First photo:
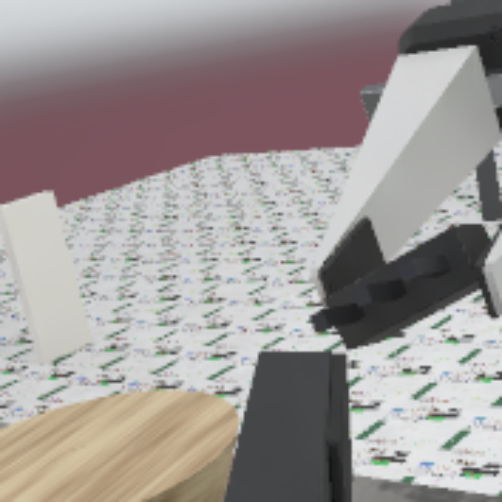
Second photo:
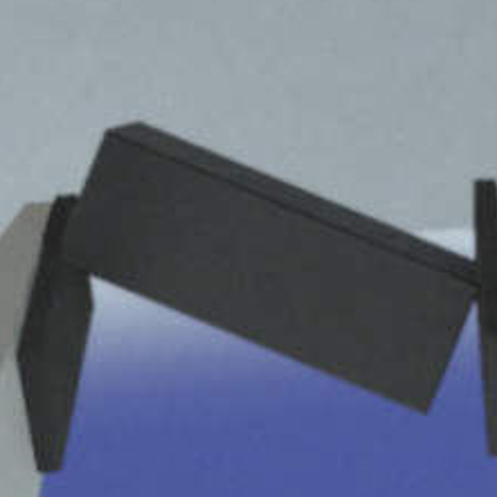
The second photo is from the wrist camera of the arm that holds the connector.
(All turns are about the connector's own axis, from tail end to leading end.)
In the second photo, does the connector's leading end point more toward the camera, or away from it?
away
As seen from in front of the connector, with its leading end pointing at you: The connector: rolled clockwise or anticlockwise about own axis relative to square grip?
anticlockwise
